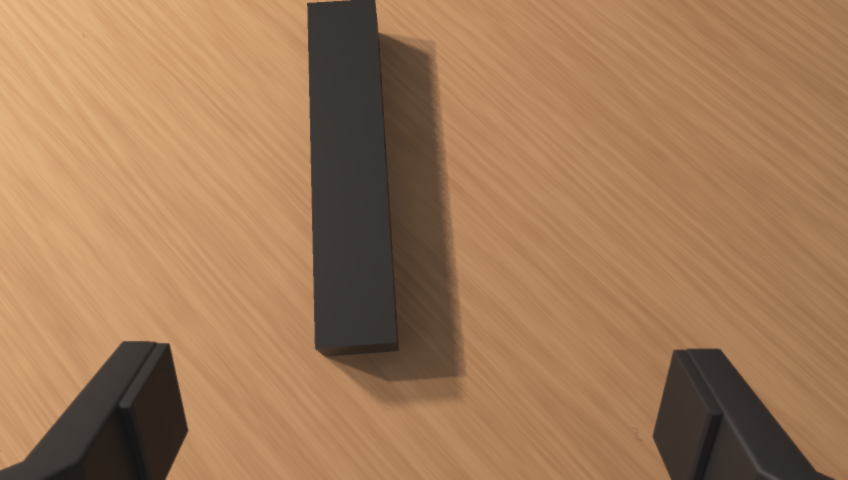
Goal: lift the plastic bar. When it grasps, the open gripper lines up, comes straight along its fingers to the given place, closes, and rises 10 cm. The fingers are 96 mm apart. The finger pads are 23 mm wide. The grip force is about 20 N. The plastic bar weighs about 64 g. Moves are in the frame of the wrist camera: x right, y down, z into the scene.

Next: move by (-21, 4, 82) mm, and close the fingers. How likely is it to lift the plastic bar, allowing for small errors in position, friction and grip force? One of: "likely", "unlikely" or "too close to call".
likely

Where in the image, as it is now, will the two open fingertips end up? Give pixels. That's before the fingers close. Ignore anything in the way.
(213, 340) and (502, 344)

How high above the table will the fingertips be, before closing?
13 mm

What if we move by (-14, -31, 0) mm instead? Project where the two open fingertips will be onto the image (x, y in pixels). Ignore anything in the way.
(108, 233) and (589, 239)

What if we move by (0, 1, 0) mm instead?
(180, 394) and (661, 400)

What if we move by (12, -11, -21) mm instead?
(204, 349) and (781, 357)
